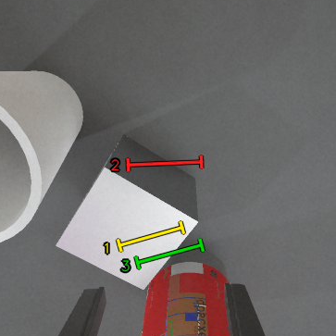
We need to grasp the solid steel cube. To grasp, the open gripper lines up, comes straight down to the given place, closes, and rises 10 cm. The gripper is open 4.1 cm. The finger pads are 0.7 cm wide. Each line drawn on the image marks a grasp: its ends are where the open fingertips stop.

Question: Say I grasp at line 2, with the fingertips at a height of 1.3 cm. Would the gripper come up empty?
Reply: Yes.
